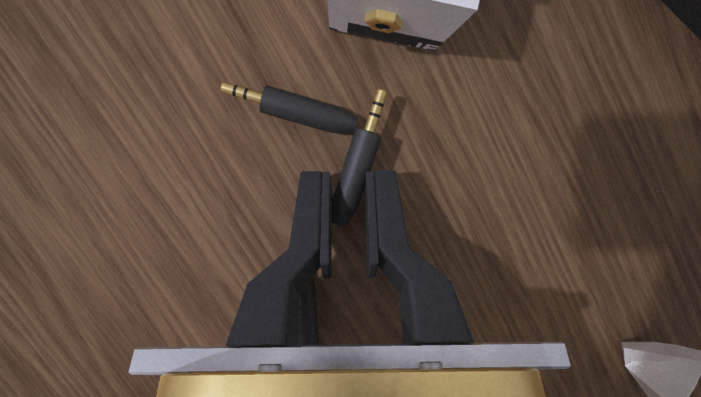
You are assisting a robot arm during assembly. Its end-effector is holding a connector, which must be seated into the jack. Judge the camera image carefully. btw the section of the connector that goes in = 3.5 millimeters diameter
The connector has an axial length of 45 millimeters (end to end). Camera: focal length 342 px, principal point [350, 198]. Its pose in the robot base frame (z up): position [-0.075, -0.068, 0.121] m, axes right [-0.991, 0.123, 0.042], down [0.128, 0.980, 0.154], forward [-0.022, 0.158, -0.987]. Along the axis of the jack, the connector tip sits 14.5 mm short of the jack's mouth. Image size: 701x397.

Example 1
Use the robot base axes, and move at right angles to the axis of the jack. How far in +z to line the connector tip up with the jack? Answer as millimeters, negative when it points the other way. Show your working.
Move right ≈ -3.5 mm, along [-0.95, 0.30, 0.09]
Move away from the camera ≈ -11.9 mm, along [-0.08, 0.03, -1.00]
z: -3.5 × 0.09 + -11.9 × -1.0 = 11.6 mm
Answer: +11.6
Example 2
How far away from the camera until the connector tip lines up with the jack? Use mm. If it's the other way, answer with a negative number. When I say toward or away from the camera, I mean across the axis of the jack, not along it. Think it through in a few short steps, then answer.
Tip at [382, 89], jack at [382, 26]
Gap along the axis ≈ 14.5 mm
Pushed straight in, it lands at [391, 42]
Its miss has a component of 13.8 px away from the camera
Scale that way ≈ 1.16 px/mm
Offset = 13.8 / 1.16 = 11.9 mm
Answer: -11.9
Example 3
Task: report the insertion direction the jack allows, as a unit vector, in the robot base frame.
[-0.30, -0.95, 0.00]
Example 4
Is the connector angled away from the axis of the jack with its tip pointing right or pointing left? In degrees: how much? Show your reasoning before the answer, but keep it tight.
Tip at [382, 89]
30 mm back along its center line: [352, 180]
If it were straight, that would be at [365, 183]
The difference has a component of 12.8 px left
At about 3.05 px/mm, that's 12.8 / 3.05 = 4.2 mm
Its back end leans asin(4.2 / 30) = 8° that way, so its tip points right
Answer: Right, 8 deg
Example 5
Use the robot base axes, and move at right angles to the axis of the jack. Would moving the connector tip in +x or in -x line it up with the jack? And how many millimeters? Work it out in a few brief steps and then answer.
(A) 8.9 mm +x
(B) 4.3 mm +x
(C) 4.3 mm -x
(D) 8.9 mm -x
Move right ≈ -3.5 mm, along [-0.95, 0.30, 0.09]
Move away from the camera ≈ -11.9 mm, along [-0.08, 0.03, -1.00]
x: -3.5 × -0.95 + -11.9 × -0.08 = 4.3 mm
Answer: B
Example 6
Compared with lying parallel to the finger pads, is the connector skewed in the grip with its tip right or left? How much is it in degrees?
Right, 19 deg
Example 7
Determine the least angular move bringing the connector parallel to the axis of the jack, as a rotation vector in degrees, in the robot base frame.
[0, 0, 8]
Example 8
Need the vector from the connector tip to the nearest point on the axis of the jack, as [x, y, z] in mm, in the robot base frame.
[4.3, -1.4, 11.5]
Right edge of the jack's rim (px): [390, 27]
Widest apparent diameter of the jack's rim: 15 px
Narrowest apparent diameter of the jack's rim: 6 px
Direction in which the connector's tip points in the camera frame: [0.31, -0.94, -0.14]
